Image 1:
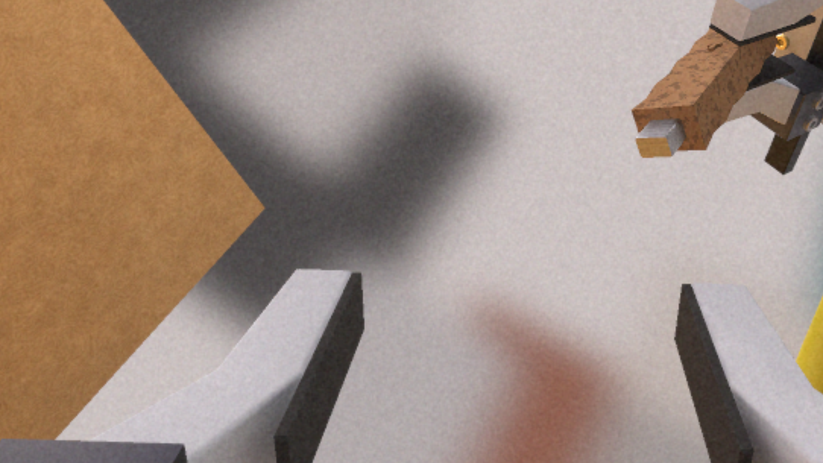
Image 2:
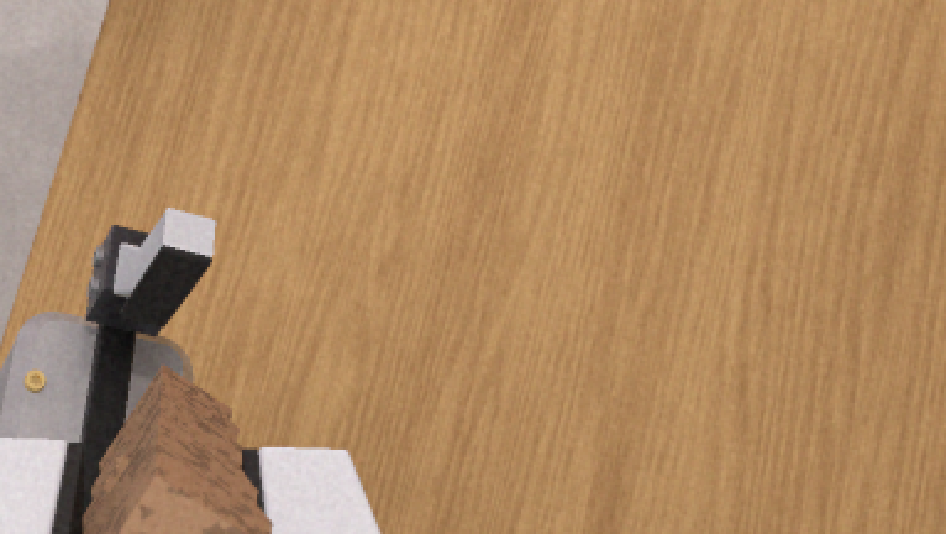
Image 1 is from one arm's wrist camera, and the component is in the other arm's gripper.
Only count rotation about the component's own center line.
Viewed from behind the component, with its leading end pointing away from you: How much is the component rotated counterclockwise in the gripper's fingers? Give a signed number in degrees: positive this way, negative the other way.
-31
